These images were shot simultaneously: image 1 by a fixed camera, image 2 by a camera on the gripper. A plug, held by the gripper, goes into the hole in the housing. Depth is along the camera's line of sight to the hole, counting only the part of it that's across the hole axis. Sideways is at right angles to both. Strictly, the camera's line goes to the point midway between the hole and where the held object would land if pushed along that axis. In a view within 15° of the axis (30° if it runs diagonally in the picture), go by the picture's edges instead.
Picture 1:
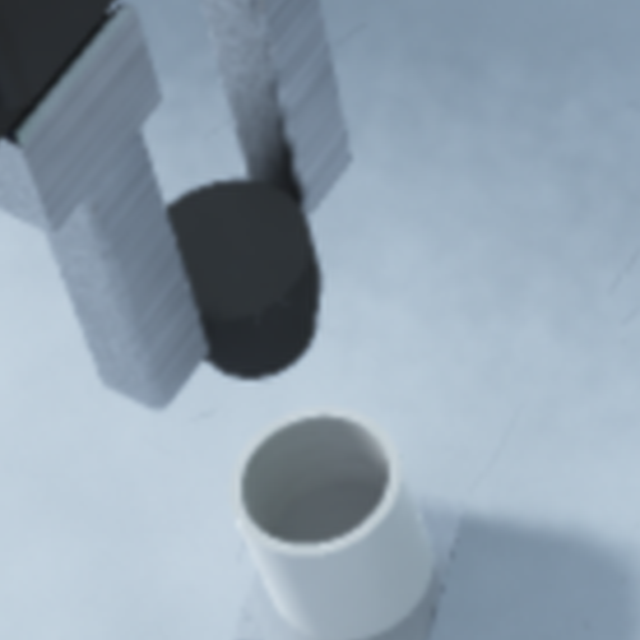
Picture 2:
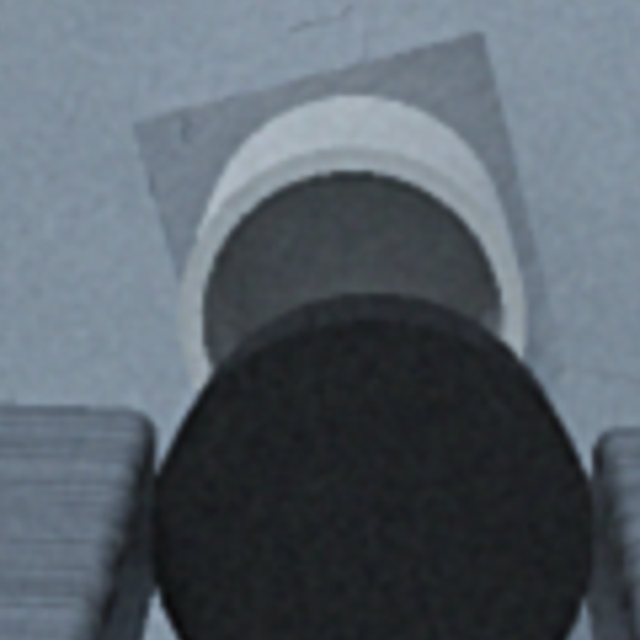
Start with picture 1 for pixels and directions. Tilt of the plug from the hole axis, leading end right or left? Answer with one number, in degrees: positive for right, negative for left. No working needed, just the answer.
0

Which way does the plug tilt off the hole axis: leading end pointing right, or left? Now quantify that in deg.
0 deg

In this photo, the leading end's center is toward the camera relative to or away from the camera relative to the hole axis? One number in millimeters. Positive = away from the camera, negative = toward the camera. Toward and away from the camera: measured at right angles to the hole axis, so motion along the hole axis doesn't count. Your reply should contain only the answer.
2.3

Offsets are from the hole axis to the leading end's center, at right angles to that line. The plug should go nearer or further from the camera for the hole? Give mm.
Nearer, 2.3 mm.
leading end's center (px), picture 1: (258, 330)
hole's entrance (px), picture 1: (315, 479)
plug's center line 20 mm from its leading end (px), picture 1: (229, 258)
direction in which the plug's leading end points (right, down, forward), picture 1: [-0.02, 0.56, 0.83]
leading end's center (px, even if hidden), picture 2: (374, 440)
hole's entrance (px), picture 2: (352, 323)
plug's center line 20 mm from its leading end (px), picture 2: (373, 529)
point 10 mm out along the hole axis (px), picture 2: (351, 350)
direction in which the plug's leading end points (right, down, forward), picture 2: [-0.04, -0.37, 0.93]
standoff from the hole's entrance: 42.8 mm
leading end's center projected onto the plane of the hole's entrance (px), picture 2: (375, 306)
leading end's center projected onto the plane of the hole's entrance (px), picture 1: (313, 467)
